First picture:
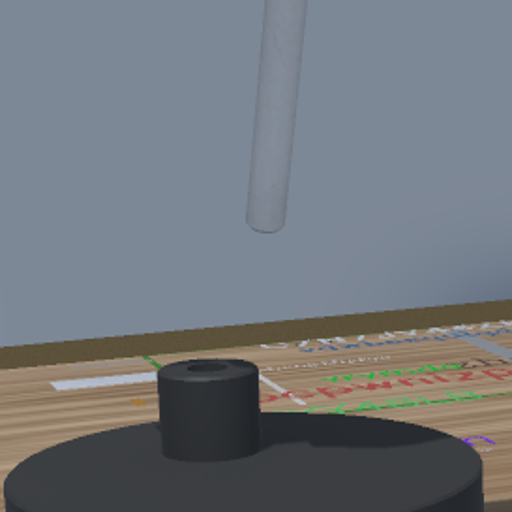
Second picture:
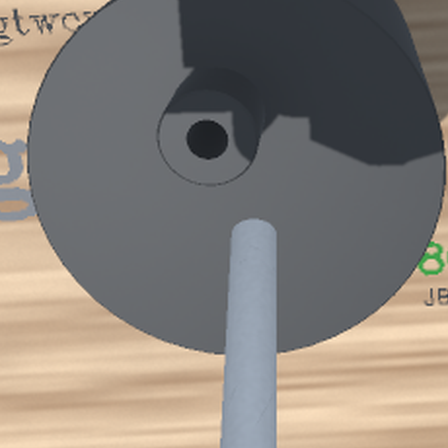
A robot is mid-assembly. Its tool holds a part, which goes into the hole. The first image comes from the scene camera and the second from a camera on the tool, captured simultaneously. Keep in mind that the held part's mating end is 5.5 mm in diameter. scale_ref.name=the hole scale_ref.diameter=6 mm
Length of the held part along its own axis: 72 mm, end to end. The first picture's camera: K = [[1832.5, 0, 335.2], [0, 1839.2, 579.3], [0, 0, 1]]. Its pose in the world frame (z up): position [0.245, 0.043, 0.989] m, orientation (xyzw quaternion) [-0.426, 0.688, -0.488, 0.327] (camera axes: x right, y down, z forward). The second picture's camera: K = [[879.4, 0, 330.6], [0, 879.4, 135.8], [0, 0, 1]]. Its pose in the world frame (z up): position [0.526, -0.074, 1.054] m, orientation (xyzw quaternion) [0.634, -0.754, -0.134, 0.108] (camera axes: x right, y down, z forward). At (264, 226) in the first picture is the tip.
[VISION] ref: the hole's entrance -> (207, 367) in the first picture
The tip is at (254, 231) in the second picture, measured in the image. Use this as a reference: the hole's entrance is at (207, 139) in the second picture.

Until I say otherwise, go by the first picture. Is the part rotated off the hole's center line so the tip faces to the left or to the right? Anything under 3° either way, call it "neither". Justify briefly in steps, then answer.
Tip at (264, 226)
20 mm back along its center line: (278, 87)
If it were straight, that would be at (258, 76)
The difference has a component of 18.4 px to the right
At about 7.5 px/mm, that's 18.4 / 7.5 = 2.5 mm
Its back end leans asin(2.5 / 20) = 7° that way, so its tip points to the left
So: left
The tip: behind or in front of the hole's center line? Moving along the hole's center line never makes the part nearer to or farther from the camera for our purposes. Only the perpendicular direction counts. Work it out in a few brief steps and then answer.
The first picture: tip at (264, 226), hole at (207, 367)
The second picture: tip at (254, 231), hole at (207, 139)
Let g be the gap along the axis, d the offset away from the first picture's camera, and s the offset to the right in the first picture
s ≈ 9.1 mm
In the first picture it looks 18.9 mm out along the axis: 0.98 g + 0.2 d = 18.9
In the second picture it looks 8.3 mm out along the axis: 0.37 g - 0.91 d - 0.19 s = 8.3
Solving: g = 19.9 mm, d = -2.9 mm
So: in front
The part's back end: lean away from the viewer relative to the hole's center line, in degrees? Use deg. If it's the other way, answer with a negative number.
-19
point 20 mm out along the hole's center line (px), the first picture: (199, 225)
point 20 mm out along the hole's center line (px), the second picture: (184, 196)
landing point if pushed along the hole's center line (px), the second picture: (266, 170)
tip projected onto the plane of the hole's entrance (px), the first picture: (271, 368)
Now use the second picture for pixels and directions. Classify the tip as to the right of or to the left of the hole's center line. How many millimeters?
9.3 mm right
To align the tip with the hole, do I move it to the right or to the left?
left
